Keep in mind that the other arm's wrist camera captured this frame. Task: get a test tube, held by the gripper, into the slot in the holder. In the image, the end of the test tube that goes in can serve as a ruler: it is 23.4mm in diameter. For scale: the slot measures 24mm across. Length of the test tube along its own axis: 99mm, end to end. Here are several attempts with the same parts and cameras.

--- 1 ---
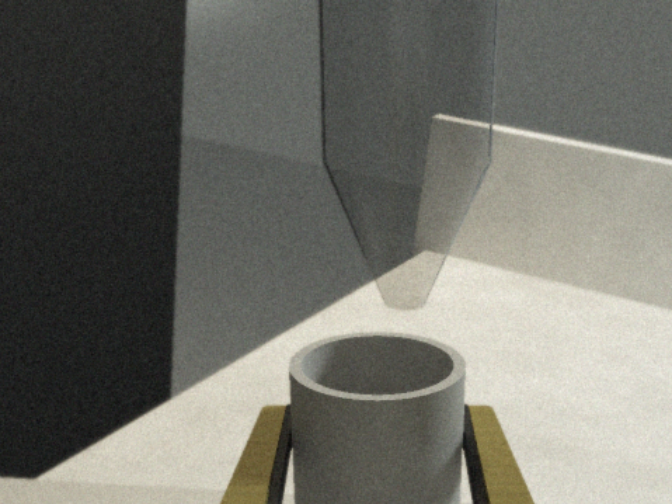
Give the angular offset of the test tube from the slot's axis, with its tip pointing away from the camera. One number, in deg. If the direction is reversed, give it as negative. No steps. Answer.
0
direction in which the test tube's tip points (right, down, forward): [0.00, 0.90, 0.44]
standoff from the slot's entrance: 11.9 mm

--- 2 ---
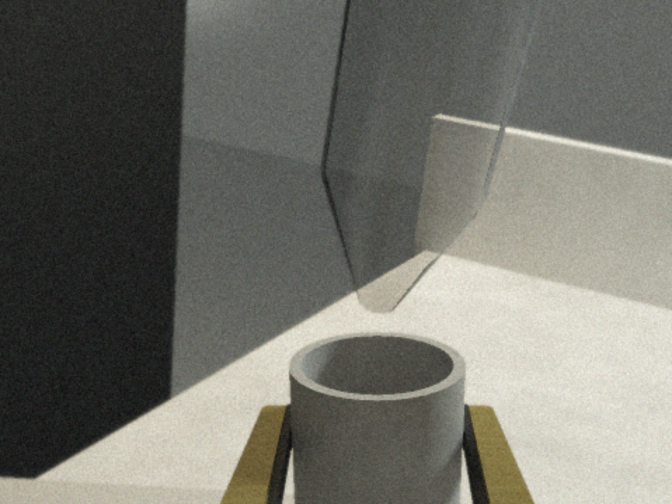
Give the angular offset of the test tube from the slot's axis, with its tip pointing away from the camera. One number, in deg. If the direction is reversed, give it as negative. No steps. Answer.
17
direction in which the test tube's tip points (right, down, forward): [-0.17, 0.72, 0.67]
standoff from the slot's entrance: 10.2 mm
